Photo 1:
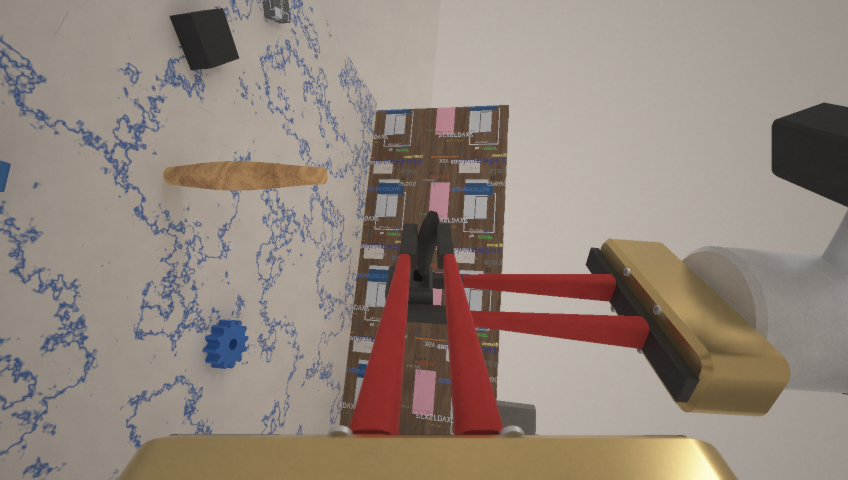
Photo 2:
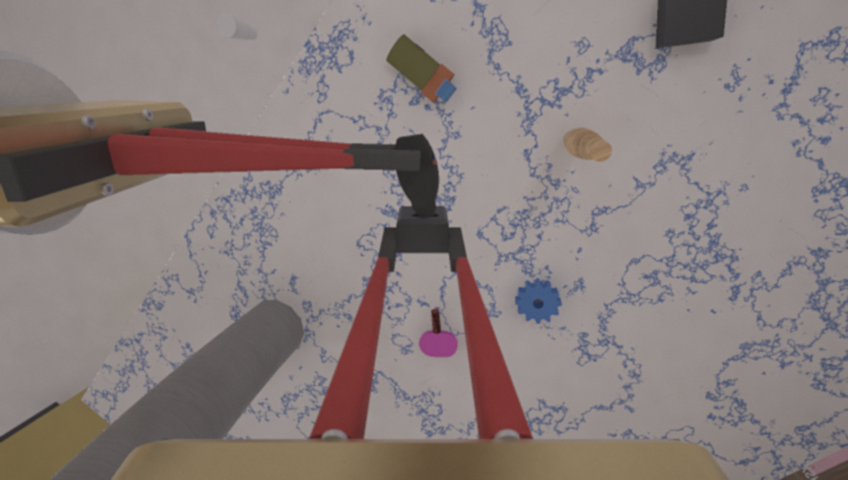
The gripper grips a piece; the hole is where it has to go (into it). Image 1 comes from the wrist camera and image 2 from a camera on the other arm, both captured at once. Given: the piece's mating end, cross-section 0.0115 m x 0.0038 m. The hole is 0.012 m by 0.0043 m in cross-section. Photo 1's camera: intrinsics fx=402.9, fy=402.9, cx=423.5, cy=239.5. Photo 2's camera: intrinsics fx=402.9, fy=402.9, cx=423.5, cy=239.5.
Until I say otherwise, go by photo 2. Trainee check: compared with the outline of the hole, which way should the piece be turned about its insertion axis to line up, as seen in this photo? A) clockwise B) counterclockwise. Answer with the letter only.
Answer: B
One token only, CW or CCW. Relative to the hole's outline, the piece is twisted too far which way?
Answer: CW
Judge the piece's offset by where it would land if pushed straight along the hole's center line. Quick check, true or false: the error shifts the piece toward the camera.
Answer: True
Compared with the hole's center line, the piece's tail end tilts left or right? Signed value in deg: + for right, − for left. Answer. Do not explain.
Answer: -12
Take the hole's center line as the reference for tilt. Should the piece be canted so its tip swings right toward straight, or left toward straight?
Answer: Left
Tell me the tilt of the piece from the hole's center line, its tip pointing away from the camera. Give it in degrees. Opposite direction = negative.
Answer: 5
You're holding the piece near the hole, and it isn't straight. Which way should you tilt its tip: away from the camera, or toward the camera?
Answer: toward
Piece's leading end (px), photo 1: (424, 272)
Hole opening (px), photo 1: (418, 274)
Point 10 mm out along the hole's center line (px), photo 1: (417, 258)
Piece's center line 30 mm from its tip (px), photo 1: (428, 227)
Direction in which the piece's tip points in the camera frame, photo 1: [-0.07, 0.76, 0.64]
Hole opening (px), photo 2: (425, 214)
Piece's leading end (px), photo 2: (427, 215)
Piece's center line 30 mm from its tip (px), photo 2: (412, 150)
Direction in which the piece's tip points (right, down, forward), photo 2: [0.21, 0.88, 0.43]
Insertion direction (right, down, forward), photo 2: [0.00, 0.93, 0.37]
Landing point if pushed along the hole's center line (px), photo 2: (427, 217)
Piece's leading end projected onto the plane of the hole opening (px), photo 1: (424, 274)
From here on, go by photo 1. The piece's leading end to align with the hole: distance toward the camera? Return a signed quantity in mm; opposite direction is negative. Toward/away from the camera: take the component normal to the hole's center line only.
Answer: 0.8
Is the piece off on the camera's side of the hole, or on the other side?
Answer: the other side
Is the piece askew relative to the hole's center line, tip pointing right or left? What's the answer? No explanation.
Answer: Left
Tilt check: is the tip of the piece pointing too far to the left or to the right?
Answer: left
